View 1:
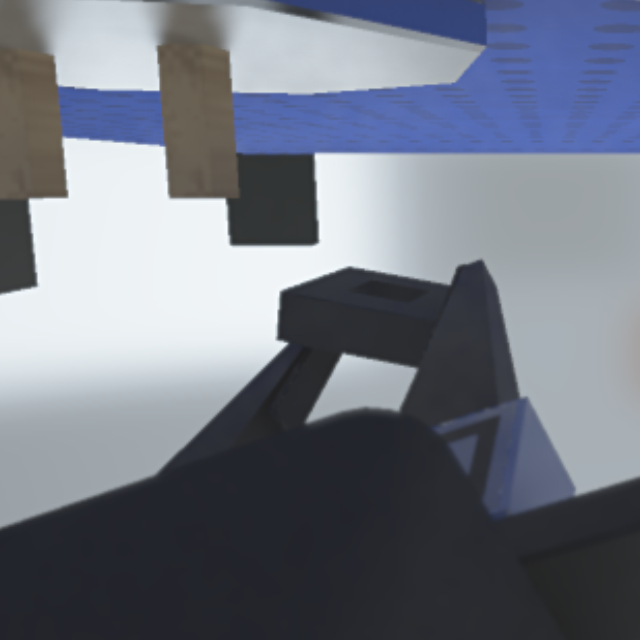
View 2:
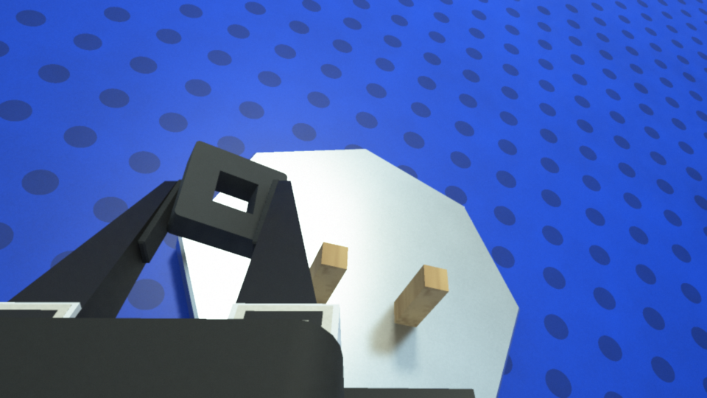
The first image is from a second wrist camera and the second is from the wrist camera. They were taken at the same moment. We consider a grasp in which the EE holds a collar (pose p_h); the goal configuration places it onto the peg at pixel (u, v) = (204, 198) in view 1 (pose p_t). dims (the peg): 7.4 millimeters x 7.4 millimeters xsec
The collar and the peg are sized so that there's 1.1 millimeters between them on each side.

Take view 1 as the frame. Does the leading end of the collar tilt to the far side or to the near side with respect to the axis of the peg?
Near side
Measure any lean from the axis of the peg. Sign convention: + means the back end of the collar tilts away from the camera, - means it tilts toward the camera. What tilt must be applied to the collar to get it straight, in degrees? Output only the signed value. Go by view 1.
-7
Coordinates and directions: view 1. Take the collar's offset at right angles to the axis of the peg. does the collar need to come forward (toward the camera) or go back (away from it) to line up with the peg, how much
back, 18.1 mm
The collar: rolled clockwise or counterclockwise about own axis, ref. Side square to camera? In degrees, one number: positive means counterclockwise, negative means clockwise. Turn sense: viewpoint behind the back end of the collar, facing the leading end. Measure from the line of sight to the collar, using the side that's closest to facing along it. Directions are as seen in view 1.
20
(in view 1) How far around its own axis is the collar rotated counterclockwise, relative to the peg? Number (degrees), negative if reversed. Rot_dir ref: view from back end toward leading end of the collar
0
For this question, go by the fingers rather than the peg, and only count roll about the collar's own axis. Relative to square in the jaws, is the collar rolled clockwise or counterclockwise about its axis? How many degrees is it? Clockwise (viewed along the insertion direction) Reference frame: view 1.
0°
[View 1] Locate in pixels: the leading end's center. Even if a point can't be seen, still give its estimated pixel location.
(389, 290)
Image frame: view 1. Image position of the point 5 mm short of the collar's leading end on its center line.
(386, 322)
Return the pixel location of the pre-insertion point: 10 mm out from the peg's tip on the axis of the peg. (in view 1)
(209, 261)
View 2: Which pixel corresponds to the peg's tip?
(335, 255)
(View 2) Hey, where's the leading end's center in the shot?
(226, 210)
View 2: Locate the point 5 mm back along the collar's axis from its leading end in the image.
(233, 197)
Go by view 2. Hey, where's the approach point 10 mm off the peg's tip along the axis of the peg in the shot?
(346, 234)
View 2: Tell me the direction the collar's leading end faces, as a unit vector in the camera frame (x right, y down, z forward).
[-0.48, 0.60, 0.64]
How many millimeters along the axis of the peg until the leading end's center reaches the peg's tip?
13.8 mm
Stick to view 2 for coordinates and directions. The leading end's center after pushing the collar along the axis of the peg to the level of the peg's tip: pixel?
(217, 242)
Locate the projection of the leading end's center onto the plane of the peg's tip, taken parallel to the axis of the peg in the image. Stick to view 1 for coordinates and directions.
(385, 199)
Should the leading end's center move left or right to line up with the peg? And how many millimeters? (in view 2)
Right, 30.2 mm
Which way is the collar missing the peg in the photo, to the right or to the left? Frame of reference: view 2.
It's missing it to the left.
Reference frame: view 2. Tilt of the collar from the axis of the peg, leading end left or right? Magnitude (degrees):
Left, 9°
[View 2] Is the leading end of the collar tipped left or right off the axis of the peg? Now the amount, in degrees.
Left, 9°
